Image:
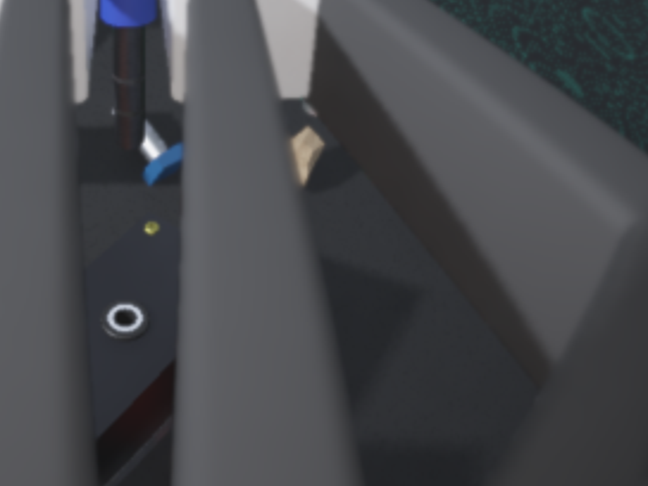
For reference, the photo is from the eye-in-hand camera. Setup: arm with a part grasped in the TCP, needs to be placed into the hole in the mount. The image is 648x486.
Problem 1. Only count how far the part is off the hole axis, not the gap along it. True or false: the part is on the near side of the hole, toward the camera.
True
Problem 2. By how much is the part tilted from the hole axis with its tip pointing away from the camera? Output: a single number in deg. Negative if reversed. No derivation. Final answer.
-6
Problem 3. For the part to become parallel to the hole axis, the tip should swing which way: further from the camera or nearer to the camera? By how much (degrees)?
Further, 6°
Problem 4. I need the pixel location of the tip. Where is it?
(130, 144)
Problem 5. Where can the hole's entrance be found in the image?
(125, 317)
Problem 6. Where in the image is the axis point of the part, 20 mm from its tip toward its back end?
(129, 61)
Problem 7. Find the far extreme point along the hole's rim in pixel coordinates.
(125, 308)
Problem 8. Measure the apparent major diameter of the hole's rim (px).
25 px
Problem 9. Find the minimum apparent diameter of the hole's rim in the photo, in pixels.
20 px
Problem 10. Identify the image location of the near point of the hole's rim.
(125, 327)
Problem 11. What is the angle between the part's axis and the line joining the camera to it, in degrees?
55°
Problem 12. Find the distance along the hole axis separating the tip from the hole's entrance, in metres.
0.0668 m
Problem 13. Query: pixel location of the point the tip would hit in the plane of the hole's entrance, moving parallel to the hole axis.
(130, 324)
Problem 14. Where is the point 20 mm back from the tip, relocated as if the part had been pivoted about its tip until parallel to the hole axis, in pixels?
(130, 66)
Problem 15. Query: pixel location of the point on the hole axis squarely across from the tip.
(123, 137)
